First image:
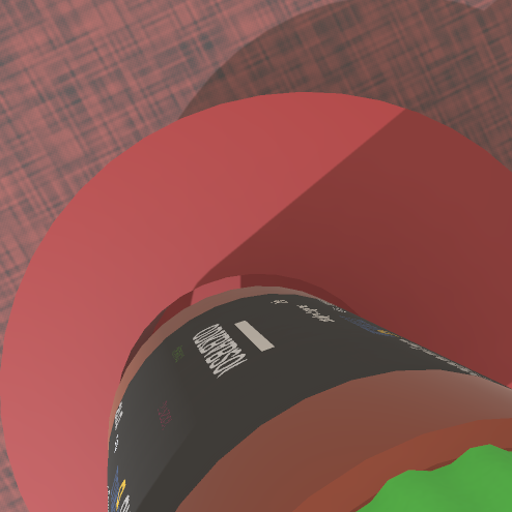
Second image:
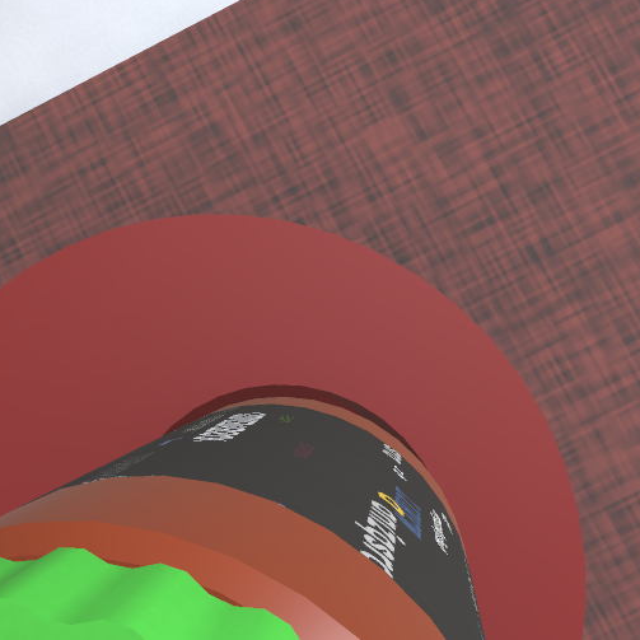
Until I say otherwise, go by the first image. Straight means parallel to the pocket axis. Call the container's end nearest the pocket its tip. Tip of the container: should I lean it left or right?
Right.

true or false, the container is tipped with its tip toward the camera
false

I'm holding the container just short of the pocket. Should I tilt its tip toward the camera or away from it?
Toward the camera.

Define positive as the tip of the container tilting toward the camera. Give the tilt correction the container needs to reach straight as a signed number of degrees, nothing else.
6
